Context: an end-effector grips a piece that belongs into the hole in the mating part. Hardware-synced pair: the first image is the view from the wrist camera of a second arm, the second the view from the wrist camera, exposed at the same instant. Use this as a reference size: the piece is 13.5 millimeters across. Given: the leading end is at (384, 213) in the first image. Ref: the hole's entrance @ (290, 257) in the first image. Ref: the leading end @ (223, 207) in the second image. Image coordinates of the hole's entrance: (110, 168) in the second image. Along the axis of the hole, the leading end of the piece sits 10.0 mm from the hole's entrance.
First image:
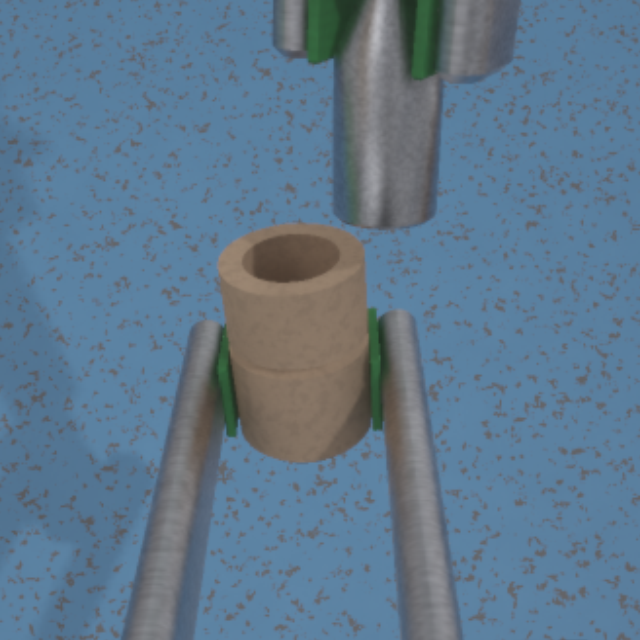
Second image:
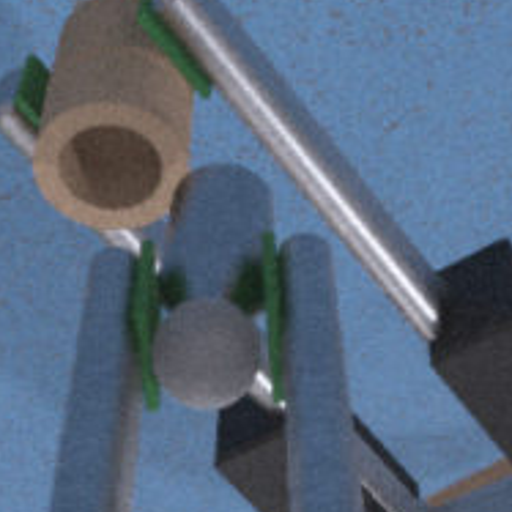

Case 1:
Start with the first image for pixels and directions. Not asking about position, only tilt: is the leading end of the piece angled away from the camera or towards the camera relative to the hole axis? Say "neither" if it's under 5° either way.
towards
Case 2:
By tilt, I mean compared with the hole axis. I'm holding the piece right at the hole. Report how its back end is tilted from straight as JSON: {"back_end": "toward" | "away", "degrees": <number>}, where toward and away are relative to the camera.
{"back_end": "away", "degrees": 8}
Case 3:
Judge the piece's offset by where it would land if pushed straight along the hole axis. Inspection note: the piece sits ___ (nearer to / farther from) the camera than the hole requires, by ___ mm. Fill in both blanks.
Nearer to, 8 mm
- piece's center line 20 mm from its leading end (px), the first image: (389, 54)
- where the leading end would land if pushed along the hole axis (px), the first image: (386, 280)
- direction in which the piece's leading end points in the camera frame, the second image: [0.10, -0.54, 0.83]
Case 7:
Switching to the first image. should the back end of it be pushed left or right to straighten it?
left
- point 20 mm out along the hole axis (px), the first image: (278, 124)
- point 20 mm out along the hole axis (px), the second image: (97, 261)
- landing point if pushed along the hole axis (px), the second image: (224, 162)
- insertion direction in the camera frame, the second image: [0.06, -0.67, 0.74]
